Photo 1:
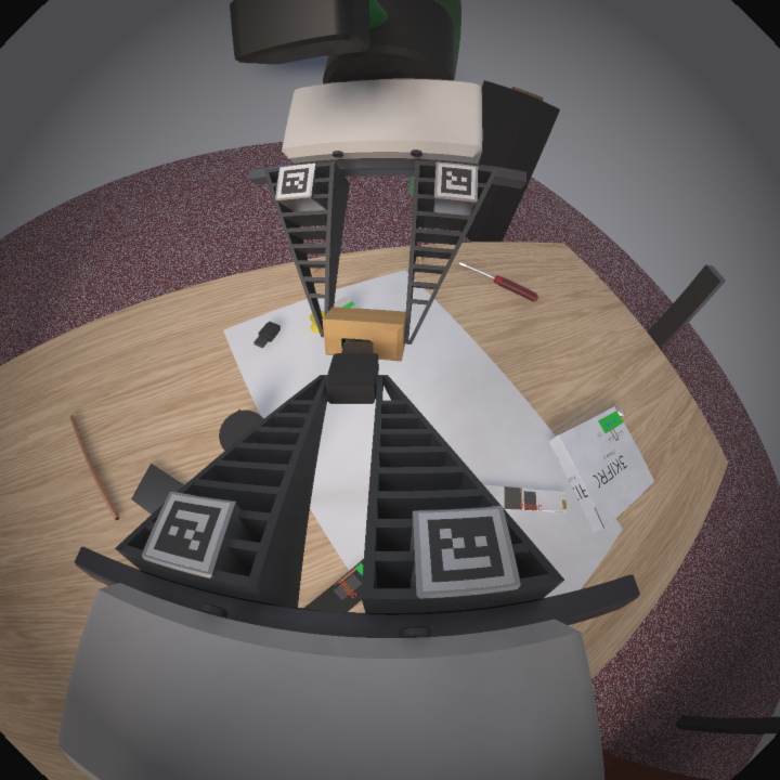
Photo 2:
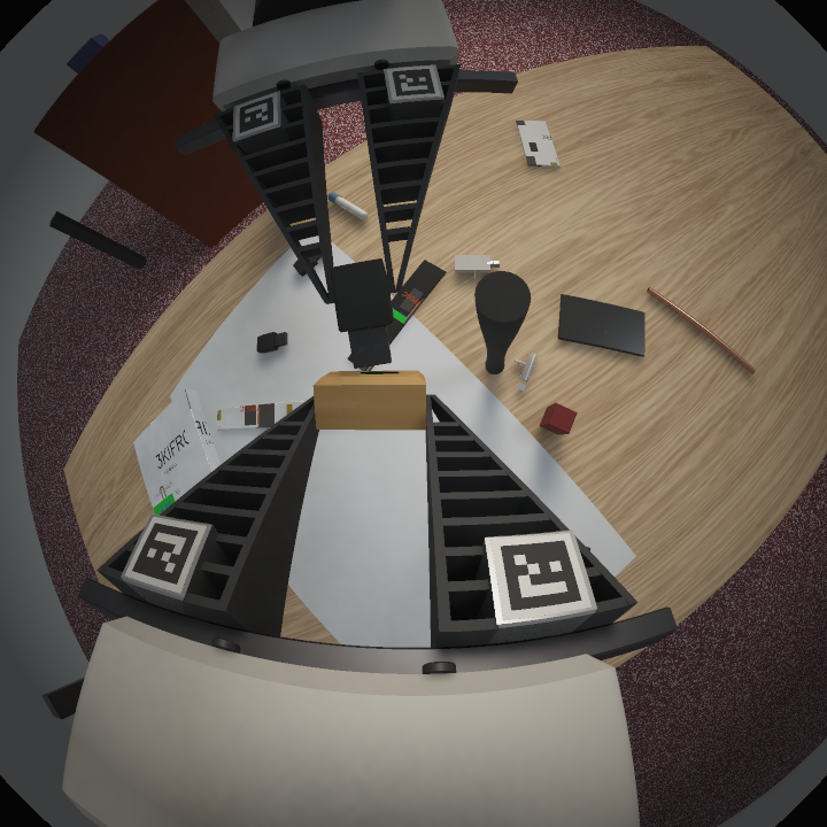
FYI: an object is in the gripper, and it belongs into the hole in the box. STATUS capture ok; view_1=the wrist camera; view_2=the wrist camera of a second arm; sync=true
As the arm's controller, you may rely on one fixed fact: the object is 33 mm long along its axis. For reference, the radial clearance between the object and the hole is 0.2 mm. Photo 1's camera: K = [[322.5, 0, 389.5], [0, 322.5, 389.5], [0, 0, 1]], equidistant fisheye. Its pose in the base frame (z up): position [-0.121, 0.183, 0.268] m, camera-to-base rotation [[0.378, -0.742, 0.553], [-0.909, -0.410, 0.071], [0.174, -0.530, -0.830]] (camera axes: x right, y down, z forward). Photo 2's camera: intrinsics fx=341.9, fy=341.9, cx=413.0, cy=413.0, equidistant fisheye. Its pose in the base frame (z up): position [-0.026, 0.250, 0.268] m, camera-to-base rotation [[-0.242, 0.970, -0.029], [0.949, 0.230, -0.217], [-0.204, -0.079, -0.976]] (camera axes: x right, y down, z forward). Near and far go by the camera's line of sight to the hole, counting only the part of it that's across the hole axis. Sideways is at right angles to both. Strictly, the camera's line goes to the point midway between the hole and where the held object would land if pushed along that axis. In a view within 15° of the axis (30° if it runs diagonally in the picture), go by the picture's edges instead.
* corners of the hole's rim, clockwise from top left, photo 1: (341, 338), (370, 340), (370, 351), (342, 348)
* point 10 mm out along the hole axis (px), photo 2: (378, 341)
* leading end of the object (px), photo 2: (373, 365)
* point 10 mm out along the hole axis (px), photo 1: (350, 356)
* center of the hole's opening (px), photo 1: (356, 344)
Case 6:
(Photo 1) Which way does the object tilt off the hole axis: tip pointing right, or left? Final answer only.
left
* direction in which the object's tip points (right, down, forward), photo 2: [0.14, 0.96, 0.25]
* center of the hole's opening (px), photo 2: (378, 372)
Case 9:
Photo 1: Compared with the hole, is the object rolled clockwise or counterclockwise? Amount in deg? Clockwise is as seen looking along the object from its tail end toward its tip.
1° counterclockwise
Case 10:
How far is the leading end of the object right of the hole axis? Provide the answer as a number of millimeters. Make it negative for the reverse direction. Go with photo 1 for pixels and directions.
1
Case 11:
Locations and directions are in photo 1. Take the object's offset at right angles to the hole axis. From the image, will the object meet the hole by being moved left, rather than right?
Yes
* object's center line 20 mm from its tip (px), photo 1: (354, 373)
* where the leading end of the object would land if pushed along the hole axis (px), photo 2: (373, 373)
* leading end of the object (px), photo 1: (358, 346)
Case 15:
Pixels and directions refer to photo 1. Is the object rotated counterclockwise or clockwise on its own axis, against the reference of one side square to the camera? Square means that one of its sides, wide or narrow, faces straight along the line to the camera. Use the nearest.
counterclockwise
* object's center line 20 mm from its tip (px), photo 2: (363, 303)
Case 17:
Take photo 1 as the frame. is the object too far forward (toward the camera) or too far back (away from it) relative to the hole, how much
too far forward, 1 mm
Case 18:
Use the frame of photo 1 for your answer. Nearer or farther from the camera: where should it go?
farther
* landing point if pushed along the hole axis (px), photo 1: (360, 343)
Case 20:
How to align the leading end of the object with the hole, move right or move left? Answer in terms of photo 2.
right
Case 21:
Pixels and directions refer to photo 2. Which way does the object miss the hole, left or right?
left
